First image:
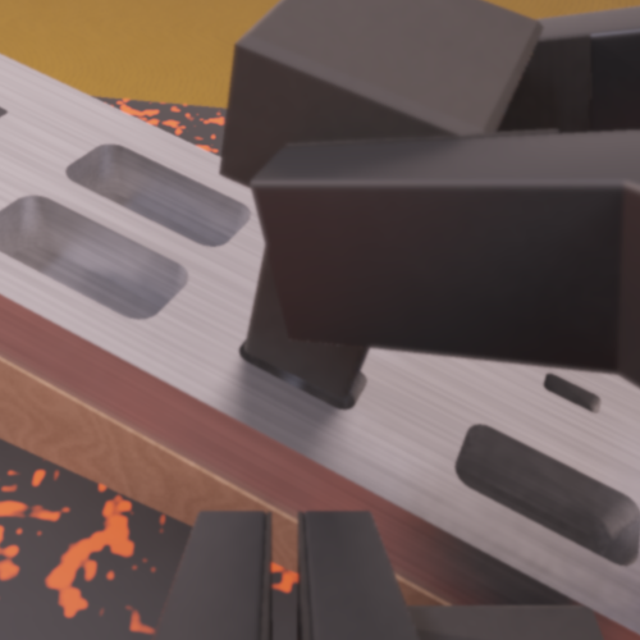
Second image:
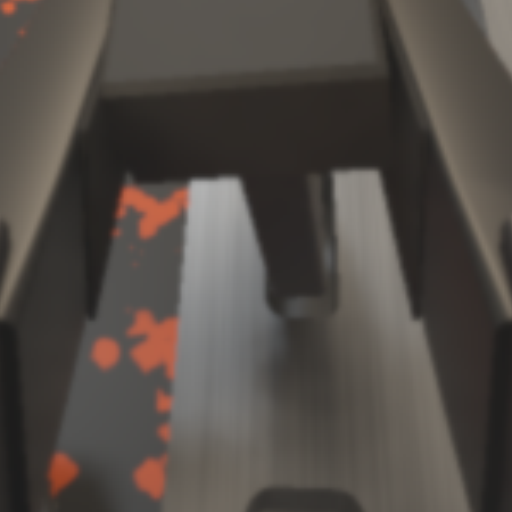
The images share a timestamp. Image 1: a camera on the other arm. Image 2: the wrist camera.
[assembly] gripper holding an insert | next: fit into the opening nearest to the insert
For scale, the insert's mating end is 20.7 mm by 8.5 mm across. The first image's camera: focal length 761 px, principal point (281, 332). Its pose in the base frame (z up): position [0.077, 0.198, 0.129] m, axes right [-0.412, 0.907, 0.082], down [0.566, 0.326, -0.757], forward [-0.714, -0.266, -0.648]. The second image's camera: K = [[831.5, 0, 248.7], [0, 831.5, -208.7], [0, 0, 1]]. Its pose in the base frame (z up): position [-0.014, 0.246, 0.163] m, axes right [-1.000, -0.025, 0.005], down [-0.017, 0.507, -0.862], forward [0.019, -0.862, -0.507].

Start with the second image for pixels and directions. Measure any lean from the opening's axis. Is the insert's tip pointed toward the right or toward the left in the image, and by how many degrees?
Toward the right, 8°
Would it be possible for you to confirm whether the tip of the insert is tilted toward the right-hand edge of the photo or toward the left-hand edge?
It is tilted toward the right-hand edge.
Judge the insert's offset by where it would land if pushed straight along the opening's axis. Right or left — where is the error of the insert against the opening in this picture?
Left
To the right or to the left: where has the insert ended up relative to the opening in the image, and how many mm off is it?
To the left, 1 mm
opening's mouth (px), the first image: (303, 365)
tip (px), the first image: (302, 358)
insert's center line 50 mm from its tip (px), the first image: (371, 131)
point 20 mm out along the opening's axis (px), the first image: (332, 285)
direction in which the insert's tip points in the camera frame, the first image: [-0.16, 0.62, 0.77]
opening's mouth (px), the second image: (301, 235)
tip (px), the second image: (296, 226)
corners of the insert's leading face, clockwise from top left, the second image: (268, 164), (318, 160), (327, 296), (270, 299)
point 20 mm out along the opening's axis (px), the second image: (306, 175)
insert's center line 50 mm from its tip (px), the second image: (256, 42)
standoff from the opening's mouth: 2 mm
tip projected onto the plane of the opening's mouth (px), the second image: (295, 232)
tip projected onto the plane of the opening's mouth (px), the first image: (299, 367)
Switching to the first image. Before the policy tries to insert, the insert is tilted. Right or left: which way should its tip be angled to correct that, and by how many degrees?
Left, 2 degrees
